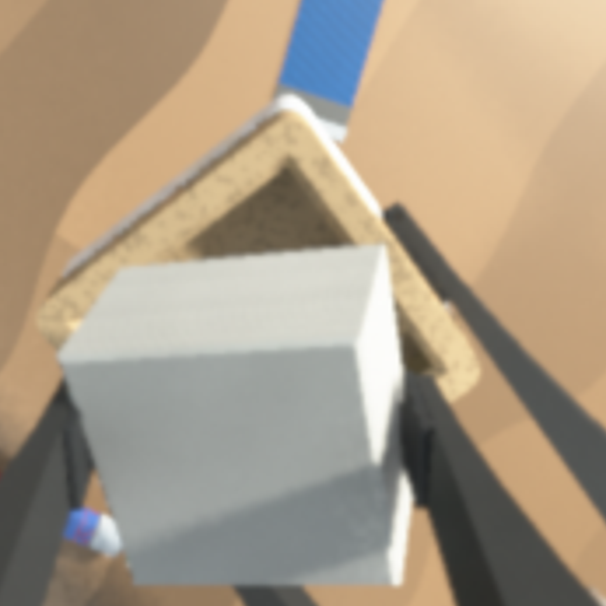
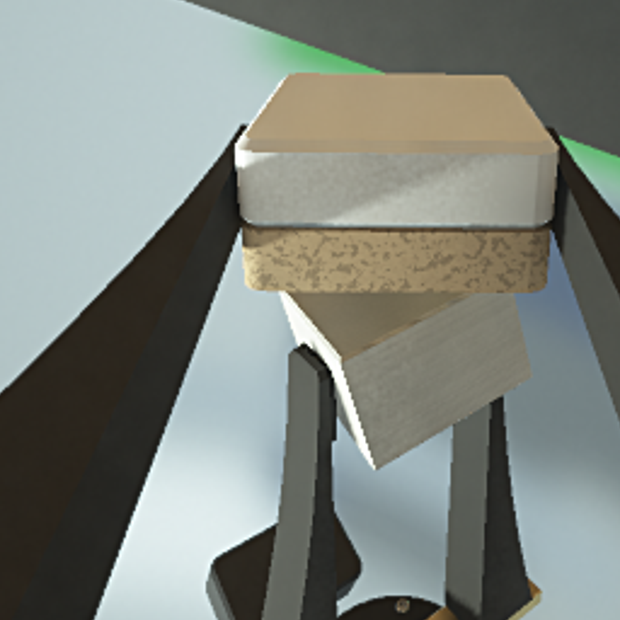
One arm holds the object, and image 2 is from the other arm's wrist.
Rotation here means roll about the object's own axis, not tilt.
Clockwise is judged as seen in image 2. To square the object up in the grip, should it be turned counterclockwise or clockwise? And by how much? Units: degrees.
11° counterclockwise

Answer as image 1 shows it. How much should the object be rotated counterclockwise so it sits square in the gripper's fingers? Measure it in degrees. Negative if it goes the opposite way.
-11

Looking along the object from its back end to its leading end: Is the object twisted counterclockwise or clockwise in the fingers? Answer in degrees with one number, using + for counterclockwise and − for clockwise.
11

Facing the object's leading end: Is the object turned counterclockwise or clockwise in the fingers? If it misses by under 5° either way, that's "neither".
clockwise
